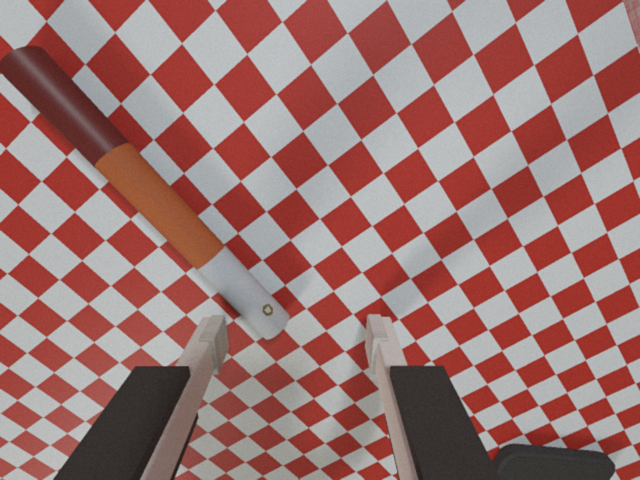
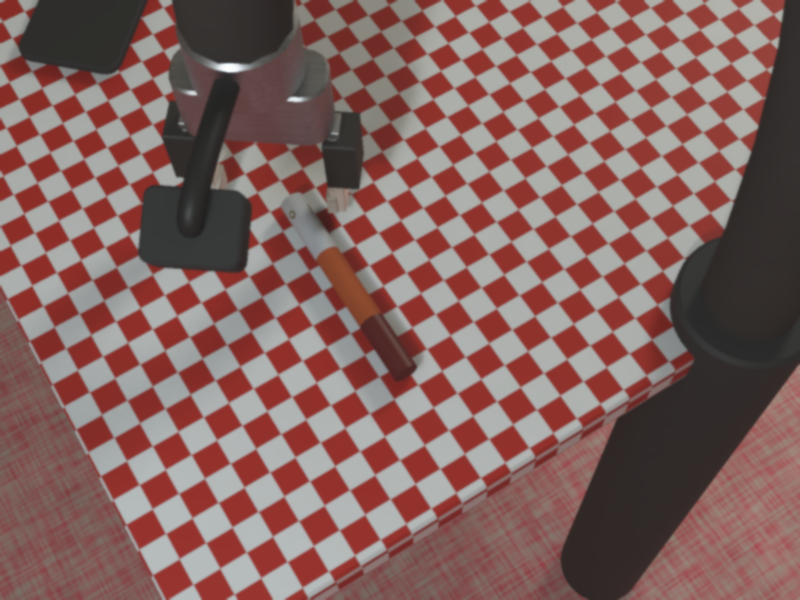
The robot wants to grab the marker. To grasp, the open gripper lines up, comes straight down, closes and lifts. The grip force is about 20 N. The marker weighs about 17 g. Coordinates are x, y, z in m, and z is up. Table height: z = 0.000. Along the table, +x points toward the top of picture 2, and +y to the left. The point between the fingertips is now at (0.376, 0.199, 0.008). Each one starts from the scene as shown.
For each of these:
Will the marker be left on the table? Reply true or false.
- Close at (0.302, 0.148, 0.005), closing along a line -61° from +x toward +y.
false
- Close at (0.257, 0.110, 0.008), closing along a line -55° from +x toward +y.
false
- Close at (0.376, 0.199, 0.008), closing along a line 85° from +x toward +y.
true
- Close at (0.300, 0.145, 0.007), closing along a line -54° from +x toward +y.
false
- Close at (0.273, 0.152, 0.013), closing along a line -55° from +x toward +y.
true
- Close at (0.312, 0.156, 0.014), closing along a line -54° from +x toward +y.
true
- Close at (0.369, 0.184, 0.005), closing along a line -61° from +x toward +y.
false
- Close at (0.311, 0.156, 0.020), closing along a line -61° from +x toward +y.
true
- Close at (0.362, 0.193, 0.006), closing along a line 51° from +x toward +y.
true
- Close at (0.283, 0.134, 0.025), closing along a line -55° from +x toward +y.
true
